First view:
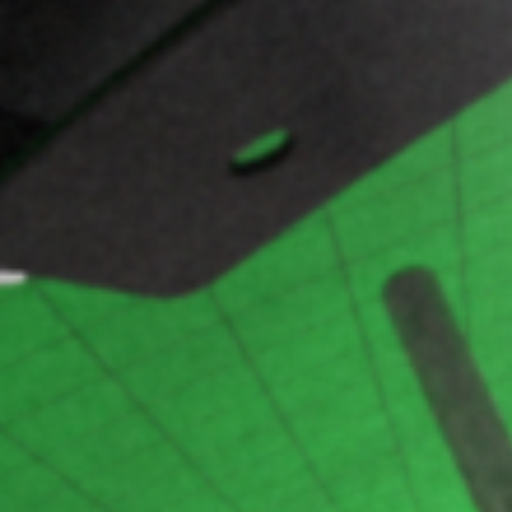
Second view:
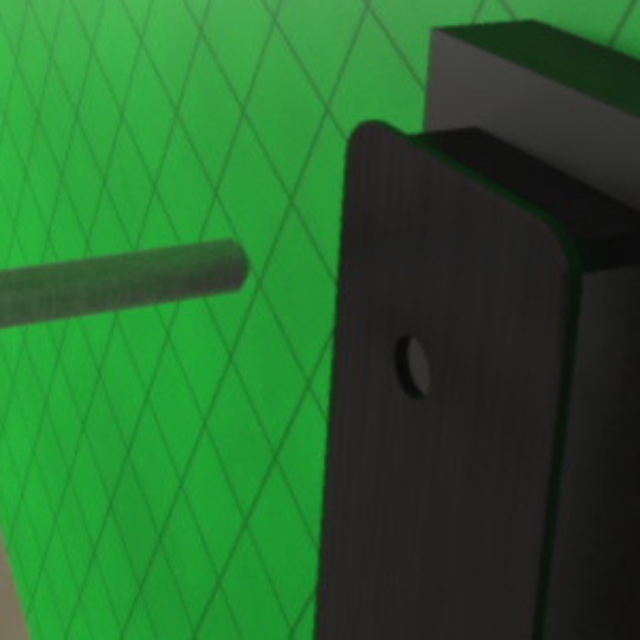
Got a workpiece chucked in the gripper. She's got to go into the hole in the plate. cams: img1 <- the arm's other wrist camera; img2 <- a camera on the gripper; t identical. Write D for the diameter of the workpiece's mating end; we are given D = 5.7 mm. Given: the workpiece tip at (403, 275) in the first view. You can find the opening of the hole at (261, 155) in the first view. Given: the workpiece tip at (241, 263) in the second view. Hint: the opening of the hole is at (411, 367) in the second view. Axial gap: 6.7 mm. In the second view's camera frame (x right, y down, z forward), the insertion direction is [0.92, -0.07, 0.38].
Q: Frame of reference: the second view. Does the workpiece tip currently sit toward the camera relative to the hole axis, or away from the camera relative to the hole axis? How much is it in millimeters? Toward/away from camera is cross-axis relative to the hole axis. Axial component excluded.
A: Away, 18.4 mm
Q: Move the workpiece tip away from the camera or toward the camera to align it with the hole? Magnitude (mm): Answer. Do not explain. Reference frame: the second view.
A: Toward, 18.4 mm
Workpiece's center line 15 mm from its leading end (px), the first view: (468, 418)
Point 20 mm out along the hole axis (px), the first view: (352, 373)
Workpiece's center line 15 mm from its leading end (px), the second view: (106, 283)
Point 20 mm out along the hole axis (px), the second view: (214, 404)
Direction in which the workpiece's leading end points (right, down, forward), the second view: [0.92, -0.07, 0.38]
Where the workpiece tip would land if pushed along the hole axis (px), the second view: (298, 255)
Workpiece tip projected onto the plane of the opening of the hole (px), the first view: (376, 214)
